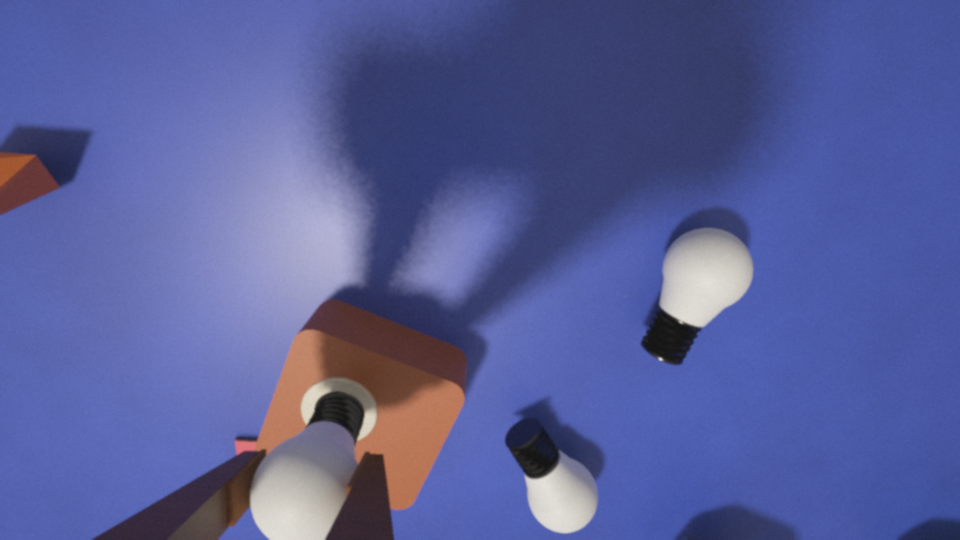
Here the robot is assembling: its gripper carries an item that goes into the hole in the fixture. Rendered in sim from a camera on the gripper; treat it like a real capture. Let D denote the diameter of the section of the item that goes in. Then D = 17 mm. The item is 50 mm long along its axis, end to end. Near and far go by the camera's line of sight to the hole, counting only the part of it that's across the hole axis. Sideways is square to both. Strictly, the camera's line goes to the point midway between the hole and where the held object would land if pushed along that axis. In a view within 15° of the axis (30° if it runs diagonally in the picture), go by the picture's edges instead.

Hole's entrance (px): [338, 412]
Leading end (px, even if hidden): [341, 411]
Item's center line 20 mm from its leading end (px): [324, 450]
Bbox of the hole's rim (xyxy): [314, 391, 363, 433]
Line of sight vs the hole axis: 38 degrees
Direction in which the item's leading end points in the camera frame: [0.01, -0.33, 0.94]
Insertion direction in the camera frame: [0.01, -0.33, 0.94]
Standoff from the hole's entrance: 7.4 mm
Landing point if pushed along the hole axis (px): [347, 399]
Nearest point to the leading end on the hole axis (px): [333, 425]
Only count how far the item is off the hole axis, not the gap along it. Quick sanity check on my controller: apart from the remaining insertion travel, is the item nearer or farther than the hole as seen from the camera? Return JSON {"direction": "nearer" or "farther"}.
{"direction": "nearer"}
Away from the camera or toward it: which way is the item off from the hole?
toward
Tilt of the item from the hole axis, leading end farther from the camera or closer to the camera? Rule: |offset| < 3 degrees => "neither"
neither
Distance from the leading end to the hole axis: 6.4 mm
